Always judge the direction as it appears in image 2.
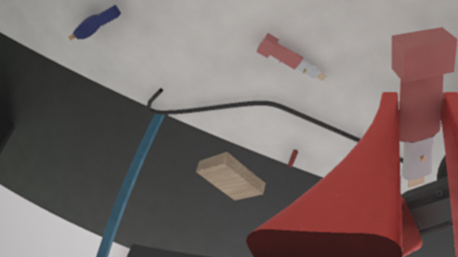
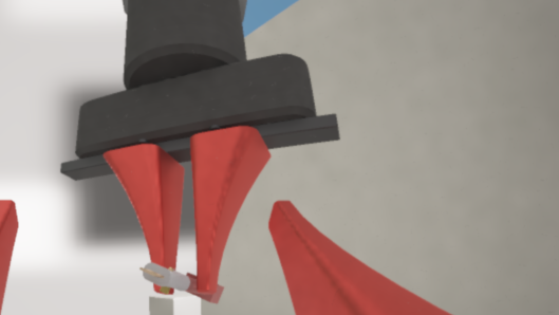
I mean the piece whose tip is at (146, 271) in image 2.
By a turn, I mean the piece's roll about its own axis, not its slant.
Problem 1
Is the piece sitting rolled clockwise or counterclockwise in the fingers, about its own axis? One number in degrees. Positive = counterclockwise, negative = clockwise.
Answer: -23
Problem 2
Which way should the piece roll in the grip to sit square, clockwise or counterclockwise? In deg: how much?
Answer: counterclockwise, 23 deg
